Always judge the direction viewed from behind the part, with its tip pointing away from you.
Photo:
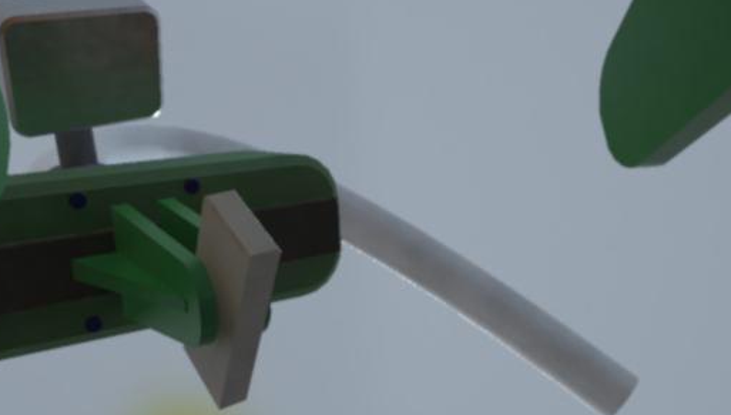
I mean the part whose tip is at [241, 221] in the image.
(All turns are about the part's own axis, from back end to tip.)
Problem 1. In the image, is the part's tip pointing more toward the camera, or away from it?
toward
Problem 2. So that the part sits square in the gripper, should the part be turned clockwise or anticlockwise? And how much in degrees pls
anticlockwise, 6°
